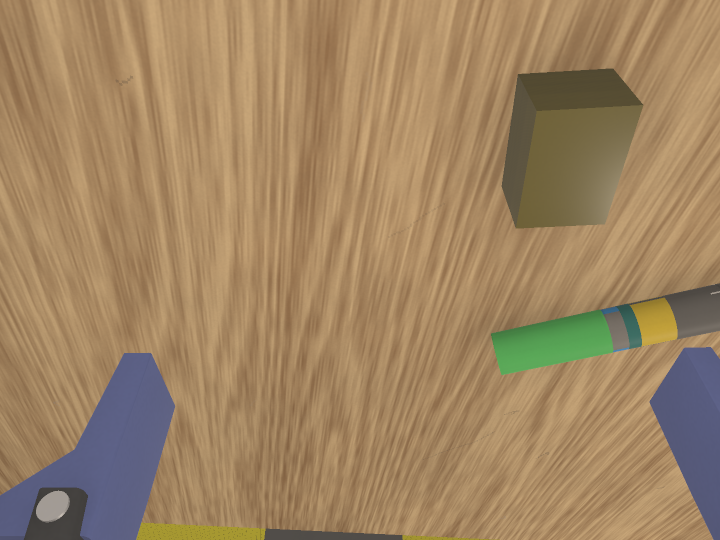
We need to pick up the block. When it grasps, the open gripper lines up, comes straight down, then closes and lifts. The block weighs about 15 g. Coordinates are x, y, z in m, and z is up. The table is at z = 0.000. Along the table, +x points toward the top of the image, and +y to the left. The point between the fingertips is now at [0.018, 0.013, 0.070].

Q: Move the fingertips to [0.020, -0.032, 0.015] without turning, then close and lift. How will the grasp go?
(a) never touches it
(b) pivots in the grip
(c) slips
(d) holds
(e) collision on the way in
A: d

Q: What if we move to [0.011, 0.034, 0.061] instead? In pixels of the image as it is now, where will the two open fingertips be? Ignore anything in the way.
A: [91, 368] and [546, 364]

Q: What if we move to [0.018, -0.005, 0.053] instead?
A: [259, 321] and [713, 317]
